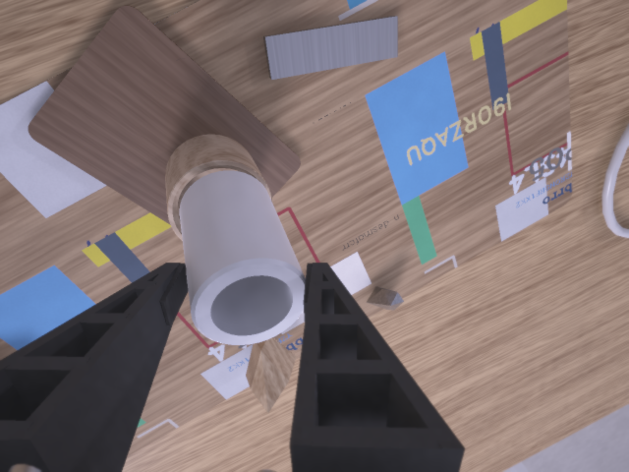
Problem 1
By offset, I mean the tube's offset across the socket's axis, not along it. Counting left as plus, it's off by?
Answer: -1.5 mm
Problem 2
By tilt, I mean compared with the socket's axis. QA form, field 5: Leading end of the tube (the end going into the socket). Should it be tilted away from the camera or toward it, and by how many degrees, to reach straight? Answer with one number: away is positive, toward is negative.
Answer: 6°
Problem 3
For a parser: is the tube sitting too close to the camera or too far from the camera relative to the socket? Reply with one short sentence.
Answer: It is too close to the camera.
